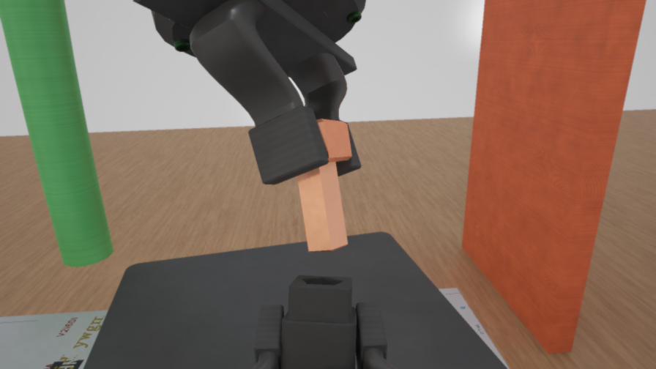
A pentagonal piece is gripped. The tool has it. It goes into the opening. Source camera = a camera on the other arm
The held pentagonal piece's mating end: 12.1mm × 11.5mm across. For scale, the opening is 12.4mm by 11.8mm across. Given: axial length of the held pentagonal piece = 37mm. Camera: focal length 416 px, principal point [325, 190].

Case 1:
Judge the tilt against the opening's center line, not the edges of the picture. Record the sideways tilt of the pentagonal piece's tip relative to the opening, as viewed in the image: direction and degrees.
Right, 10°

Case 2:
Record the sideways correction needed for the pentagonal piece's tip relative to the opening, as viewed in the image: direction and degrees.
Left, 10°

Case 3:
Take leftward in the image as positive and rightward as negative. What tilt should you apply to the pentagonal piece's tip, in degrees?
10°

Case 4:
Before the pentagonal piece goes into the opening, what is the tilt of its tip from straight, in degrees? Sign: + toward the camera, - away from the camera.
-5°

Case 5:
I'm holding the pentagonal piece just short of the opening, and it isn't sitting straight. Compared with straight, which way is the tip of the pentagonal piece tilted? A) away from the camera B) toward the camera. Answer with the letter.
A

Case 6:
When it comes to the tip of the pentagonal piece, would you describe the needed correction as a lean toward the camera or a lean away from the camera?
Toward

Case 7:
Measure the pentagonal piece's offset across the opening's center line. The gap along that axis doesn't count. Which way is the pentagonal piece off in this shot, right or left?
It's off to the right.

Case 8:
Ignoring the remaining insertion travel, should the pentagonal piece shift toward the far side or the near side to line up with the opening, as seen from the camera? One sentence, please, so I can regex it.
It should shift toward the near side.

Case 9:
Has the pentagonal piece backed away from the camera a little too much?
Yes

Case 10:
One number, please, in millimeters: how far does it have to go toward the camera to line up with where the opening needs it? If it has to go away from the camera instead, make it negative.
+7 mm
